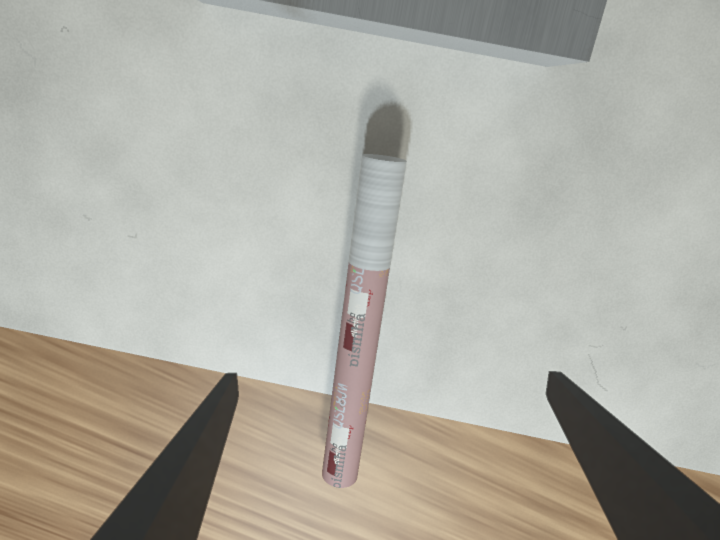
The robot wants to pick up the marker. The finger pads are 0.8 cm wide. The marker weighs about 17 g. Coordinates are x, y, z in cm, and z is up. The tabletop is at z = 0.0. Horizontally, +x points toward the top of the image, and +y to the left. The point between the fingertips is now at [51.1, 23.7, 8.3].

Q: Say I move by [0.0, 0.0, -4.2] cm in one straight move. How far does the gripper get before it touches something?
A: All the way
